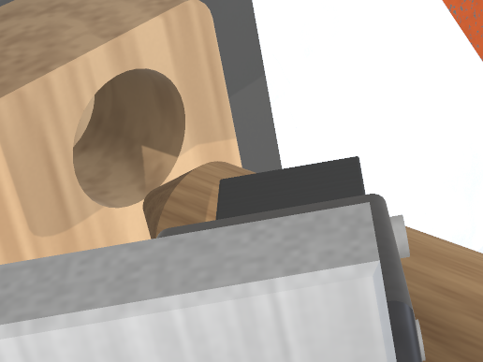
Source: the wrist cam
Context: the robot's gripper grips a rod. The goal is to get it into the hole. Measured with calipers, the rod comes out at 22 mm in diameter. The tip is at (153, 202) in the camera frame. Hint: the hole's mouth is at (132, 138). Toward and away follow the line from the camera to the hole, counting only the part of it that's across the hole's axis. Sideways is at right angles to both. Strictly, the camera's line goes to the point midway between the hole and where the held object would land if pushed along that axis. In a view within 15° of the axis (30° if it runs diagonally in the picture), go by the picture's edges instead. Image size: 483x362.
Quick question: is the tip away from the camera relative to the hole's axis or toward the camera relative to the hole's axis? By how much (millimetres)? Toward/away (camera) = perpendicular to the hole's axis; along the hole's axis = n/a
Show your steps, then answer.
Tip at (153, 202), hole at (132, 138)
Gap along the axis ≈ 11.9 mm
Pushed straight in, it lands at (111, 185)
Its miss has a component of 0.8 px toward the camera
Scale that way ≈ 3.94 px/mm
Offset = 0.8 / 3.94 = 0.2 mm
Answer: toward, 0.2 mm

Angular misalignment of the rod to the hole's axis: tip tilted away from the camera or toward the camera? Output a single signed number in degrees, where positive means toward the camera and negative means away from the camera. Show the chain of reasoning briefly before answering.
If it were straight, the rod would be seen about 46° from end-on
It's seen about 46° from end-on
Its rear end leans 46 - 46 = 0°
Answer: 0

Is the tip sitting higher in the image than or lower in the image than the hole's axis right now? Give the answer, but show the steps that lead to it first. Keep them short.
Tip at (153, 202), hole at (132, 138)
Gap along the axis ≈ 11.9 mm
Pushed straight in, it lands at (111, 185)
Its miss has a component of 51.3 px down in the image
Scale that way ≈ 5.47 px/mm
Offset = 51.3 / 5.47 = 9.4 mm
Answer: lower
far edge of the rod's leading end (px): (163, 206)
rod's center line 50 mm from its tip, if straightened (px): (380, 297)
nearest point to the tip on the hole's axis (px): (175, 153)
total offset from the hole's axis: 9.4 mm
